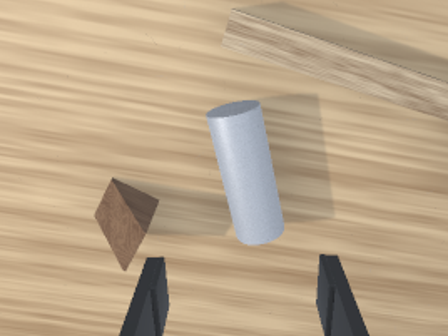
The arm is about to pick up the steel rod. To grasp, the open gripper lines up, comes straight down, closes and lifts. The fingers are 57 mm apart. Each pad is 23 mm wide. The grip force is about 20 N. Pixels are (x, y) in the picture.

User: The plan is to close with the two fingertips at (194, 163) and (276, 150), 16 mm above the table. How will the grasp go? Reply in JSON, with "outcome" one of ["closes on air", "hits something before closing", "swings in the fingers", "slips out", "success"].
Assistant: {"outcome": "success"}
